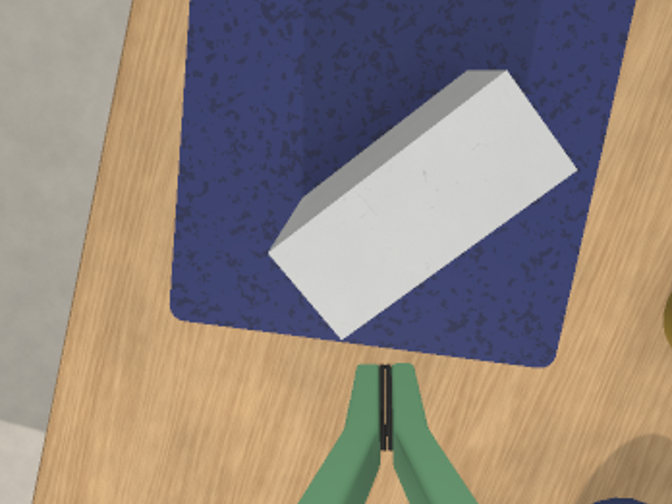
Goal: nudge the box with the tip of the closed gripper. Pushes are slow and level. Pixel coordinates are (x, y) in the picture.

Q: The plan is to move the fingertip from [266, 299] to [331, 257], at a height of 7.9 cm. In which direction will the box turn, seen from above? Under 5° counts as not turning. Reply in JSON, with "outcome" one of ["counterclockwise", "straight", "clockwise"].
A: {"outcome": "straight"}
